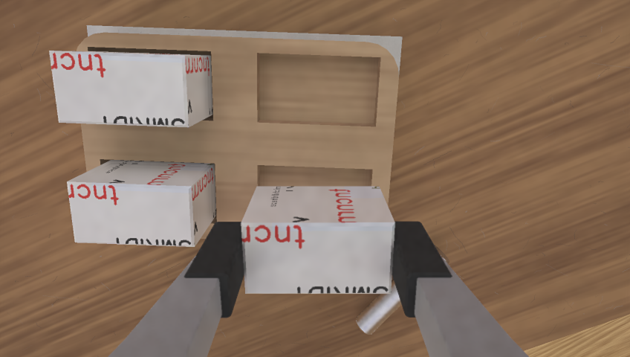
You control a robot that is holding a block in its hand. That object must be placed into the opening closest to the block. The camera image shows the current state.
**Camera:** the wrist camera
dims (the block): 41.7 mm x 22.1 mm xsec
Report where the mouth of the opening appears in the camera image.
[314, 197]
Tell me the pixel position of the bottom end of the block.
[318, 215]
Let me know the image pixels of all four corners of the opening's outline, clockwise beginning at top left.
[257, 165], [372, 169], [368, 229], [257, 225]
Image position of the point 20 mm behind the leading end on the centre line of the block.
[318, 240]
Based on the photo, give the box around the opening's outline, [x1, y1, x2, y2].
[257, 165, 372, 229]
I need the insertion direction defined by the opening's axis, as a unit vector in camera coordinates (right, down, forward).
[0.01, -0.28, 0.96]
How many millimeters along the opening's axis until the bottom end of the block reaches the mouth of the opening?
20.4 mm
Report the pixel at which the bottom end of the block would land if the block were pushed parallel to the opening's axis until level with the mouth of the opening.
[318, 196]
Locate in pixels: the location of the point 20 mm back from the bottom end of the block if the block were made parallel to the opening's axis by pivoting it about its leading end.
[317, 239]
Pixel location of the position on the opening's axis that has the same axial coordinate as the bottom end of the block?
[312, 216]
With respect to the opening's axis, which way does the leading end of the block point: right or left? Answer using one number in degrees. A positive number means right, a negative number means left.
-0.9
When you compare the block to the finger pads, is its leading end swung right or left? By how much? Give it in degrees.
0.0 degrees
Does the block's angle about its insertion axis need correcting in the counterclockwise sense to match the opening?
No.
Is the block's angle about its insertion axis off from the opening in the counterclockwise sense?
Yes.
